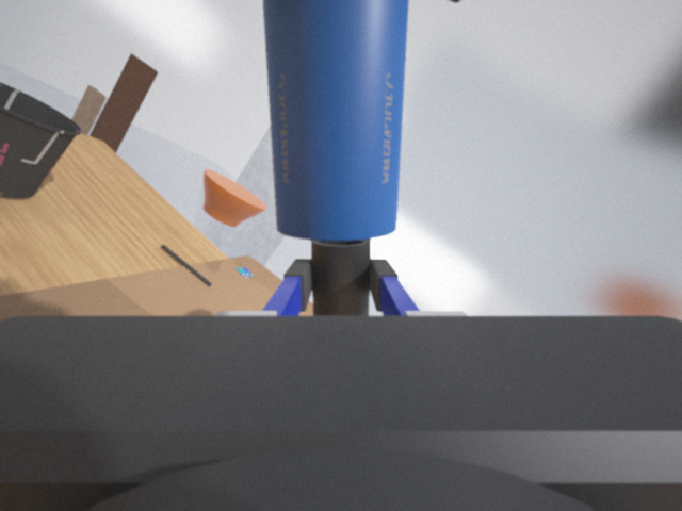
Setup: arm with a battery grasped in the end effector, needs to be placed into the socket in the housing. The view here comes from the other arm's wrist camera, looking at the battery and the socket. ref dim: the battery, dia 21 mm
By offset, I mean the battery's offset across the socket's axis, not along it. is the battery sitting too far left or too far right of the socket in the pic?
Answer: too far left
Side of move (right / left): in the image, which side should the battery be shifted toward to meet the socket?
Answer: Right
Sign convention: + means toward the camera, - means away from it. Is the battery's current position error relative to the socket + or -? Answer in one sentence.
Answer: The error is +.
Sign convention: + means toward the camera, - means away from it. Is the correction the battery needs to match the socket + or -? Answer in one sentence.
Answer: The correction is -.
